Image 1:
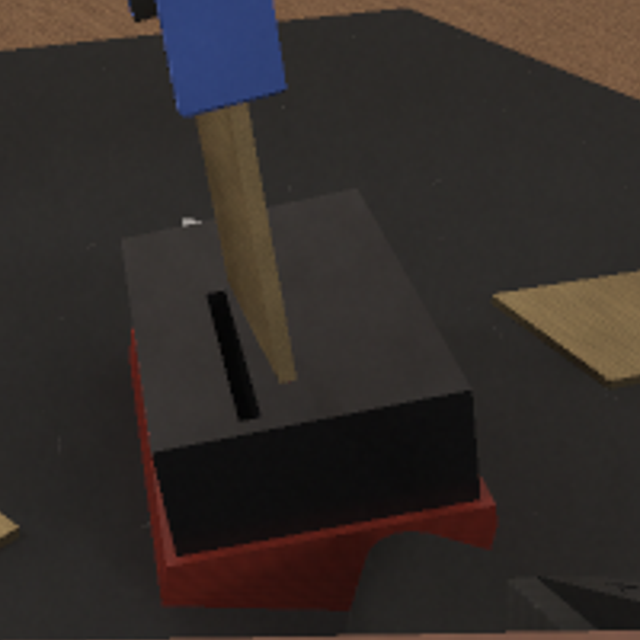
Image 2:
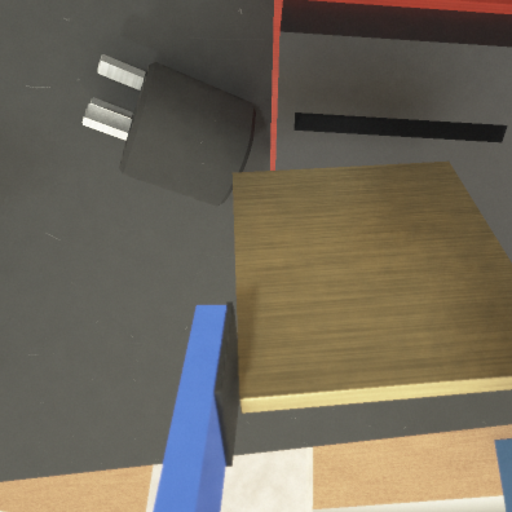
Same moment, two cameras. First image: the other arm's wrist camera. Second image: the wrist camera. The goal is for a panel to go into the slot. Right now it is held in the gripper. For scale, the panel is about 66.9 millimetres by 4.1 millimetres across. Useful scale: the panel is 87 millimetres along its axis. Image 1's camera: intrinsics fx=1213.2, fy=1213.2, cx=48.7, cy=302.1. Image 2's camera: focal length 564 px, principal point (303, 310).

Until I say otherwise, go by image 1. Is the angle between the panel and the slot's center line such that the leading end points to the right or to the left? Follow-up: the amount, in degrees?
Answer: Right, 1°
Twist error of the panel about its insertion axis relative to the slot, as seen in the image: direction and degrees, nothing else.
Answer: counterclockwise 4°
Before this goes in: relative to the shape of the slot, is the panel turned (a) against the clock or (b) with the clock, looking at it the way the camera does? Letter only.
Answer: a
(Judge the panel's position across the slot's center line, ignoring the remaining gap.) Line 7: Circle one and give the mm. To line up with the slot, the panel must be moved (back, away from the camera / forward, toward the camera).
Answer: Back, away from the camera, 18.7 mm
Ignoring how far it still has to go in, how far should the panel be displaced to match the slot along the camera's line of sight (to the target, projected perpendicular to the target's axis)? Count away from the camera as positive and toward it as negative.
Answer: +18.7 mm
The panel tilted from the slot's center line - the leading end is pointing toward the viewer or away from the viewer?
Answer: Toward
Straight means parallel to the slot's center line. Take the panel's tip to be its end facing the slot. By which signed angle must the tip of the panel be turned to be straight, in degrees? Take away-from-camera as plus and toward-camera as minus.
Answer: +6°
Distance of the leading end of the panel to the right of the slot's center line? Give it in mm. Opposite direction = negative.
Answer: 8.5
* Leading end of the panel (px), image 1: (259, 326)
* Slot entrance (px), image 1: (231, 350)
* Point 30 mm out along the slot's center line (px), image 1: (213, 258)
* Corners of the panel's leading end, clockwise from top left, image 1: (228, 281), (242, 278), (296, 380), (279, 384)
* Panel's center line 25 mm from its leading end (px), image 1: (242, 238)
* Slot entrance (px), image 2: (400, 127)
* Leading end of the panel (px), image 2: (341, 172)
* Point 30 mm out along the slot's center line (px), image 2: (413, 173)
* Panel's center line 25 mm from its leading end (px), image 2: (356, 217)
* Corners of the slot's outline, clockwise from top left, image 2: (295, 112), (507, 125), (502, 142), (294, 130)
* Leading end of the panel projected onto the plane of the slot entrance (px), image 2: (339, 145)
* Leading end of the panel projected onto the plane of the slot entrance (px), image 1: (268, 382)
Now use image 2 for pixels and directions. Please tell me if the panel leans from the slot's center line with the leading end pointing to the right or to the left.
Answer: Left
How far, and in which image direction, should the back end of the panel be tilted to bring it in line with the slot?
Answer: 6° to the left
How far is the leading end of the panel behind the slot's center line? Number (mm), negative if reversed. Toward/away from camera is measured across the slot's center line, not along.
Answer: 1.1
